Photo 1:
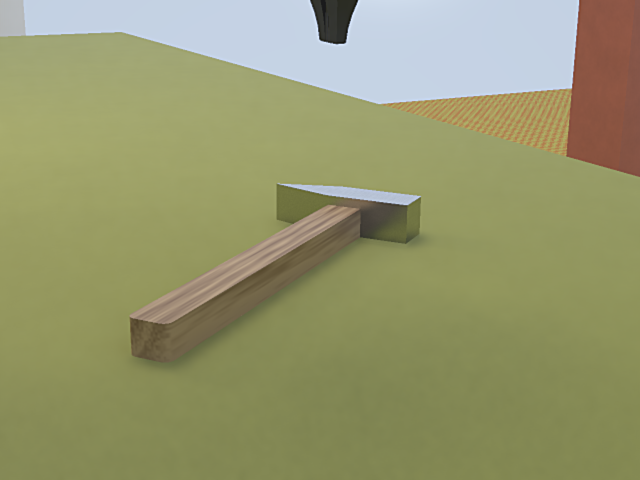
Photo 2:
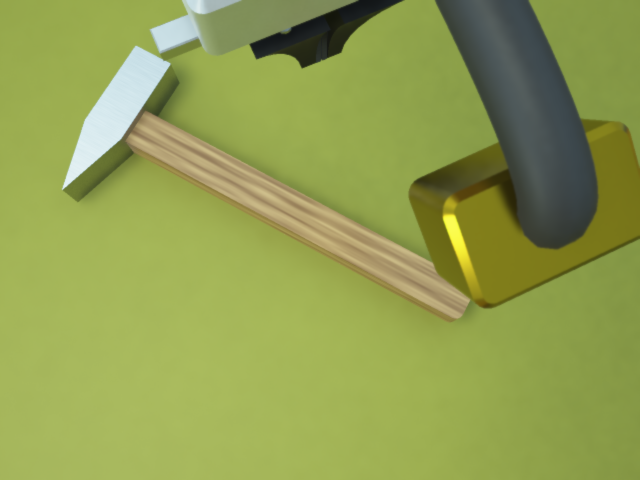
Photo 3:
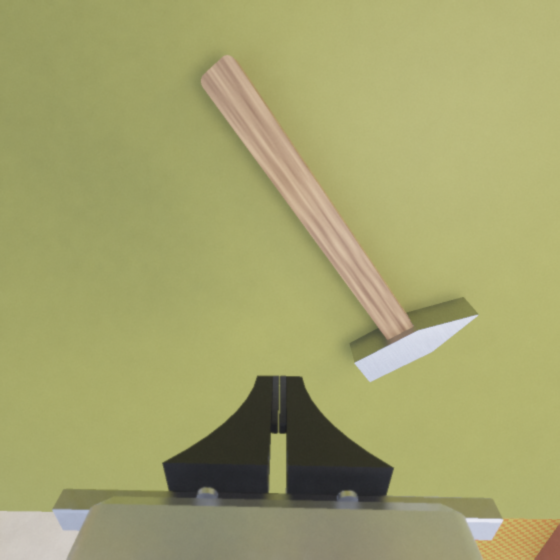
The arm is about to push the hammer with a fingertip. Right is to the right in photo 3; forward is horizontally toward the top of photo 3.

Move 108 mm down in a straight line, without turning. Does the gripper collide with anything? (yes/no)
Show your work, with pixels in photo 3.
Path of the gripper's tip: [279, 379] to [281, 261]
Height above the table: 128 mm to 20 mm
Nothing is in the way.
Answer: no
